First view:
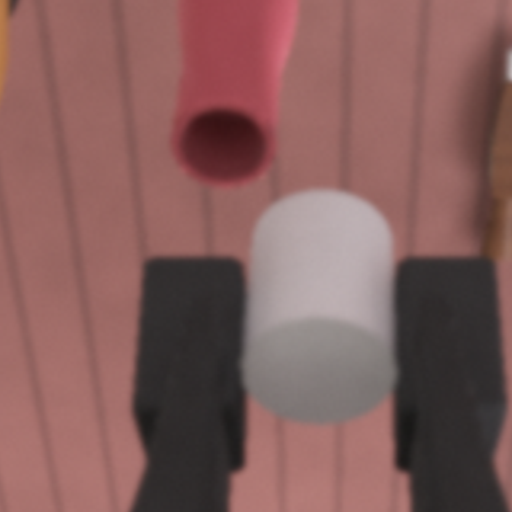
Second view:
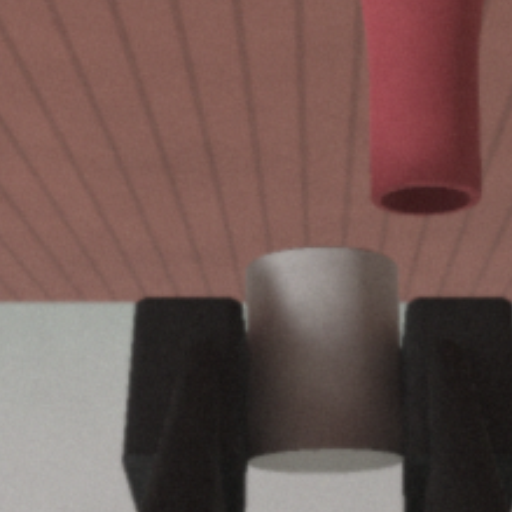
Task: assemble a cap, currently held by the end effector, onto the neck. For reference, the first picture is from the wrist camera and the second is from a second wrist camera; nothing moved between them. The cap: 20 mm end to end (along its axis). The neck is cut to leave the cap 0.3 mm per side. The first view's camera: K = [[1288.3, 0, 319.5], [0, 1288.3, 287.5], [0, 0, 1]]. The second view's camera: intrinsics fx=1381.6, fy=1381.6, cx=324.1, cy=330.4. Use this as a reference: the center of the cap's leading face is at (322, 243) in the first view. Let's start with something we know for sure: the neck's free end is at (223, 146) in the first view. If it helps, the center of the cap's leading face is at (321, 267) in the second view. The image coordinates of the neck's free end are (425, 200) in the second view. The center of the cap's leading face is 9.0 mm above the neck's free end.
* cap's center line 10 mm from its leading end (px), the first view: (320, 306)
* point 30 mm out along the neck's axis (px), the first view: (204, 325)
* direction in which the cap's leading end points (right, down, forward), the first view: [0.02, -0.67, 0.74]
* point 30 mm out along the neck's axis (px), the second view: (430, 484)
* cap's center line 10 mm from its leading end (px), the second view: (323, 365)
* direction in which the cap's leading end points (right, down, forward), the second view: [-0.02, -0.97, 0.25]
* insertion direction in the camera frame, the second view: [0.00, -0.98, 0.20]
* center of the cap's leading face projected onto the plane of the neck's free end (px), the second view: (321, 181)
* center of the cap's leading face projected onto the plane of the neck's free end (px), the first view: (322, 194)
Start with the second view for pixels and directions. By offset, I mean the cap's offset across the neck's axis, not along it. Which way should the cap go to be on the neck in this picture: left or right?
right
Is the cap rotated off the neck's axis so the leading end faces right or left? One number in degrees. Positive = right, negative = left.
-1
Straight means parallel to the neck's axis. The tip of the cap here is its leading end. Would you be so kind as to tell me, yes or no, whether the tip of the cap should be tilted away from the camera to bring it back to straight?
No
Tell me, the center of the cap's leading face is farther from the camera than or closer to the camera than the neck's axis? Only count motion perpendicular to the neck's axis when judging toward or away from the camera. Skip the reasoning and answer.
closer
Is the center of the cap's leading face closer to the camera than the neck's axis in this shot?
yes
